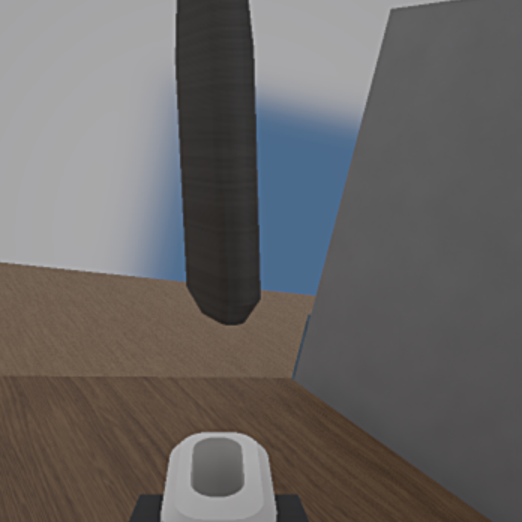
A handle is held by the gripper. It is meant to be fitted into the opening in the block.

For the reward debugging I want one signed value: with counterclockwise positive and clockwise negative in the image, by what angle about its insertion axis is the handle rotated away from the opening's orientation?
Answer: 30°

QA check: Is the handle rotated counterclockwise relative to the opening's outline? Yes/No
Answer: Yes

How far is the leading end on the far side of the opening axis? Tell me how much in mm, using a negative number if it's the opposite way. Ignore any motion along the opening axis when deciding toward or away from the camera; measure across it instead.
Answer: 0.4

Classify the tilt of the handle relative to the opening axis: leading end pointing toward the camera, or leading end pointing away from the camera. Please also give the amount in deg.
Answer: away, 2°

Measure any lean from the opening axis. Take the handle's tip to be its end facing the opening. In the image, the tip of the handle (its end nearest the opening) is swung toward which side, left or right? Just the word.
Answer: right

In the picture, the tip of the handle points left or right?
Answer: right
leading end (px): (222, 316)
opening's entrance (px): (217, 464)
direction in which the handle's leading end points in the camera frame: [0.04, 0.98, 0.18]
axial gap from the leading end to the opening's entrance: 25.0 mm
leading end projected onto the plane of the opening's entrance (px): (222, 463)
